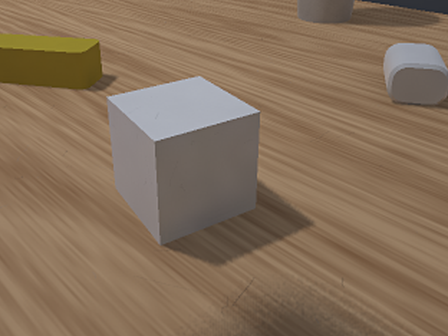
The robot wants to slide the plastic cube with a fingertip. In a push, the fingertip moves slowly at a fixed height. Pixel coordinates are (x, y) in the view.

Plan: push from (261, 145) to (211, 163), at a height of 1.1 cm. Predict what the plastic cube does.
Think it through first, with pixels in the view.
In the view, it goes mostly left.
The center of mass is at (181, 153). Projected to the push's height, it's at (182, 173).
The push's line passes through the center of mass.
Pushing left, through the center of mass, slides it with almost no turn.
Answer: It slides along with almost no turn.
